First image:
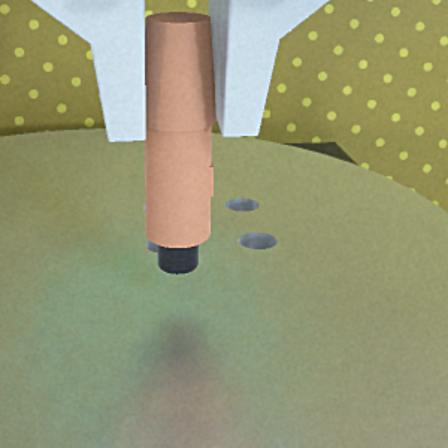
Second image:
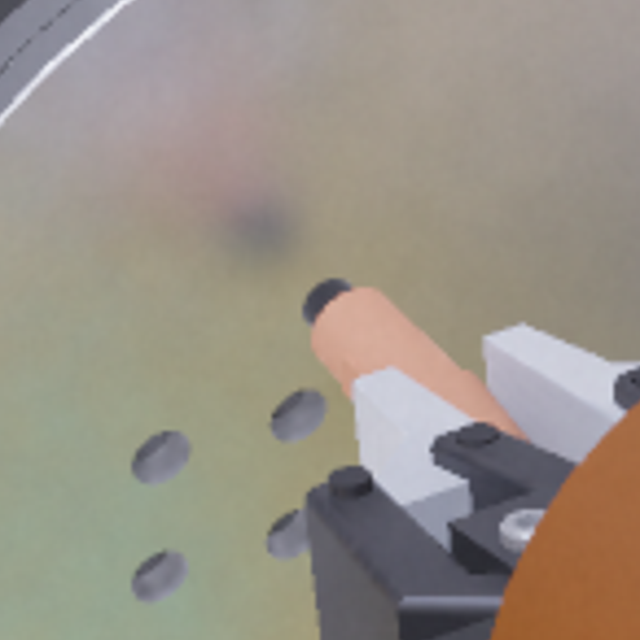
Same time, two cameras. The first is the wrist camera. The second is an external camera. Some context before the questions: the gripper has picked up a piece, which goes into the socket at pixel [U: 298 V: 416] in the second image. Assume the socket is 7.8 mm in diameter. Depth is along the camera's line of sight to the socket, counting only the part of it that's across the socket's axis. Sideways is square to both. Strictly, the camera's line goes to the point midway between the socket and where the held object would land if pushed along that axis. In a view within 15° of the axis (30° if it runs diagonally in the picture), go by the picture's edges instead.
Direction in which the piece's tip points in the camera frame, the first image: [0.00, 0.97, 0.26]
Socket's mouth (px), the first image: (165, 244)
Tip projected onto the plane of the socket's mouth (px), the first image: (178, 301)
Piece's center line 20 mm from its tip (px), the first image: (178, 152)
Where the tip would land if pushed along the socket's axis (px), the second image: (299, 272)
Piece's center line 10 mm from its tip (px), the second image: (369, 345)
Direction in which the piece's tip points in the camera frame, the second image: [-0.49, -0.51, 0.71]
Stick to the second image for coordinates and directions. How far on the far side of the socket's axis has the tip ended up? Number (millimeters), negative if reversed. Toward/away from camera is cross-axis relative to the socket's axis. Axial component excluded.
-18.4
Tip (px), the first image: (177, 264)
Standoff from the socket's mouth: 6.9 mm
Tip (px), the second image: (327, 302)
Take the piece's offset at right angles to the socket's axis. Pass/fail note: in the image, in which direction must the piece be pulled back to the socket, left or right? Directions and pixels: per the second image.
Left
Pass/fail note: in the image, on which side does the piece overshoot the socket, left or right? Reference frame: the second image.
Right
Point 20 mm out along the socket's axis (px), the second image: (380, 508)
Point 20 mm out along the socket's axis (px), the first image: (164, 149)
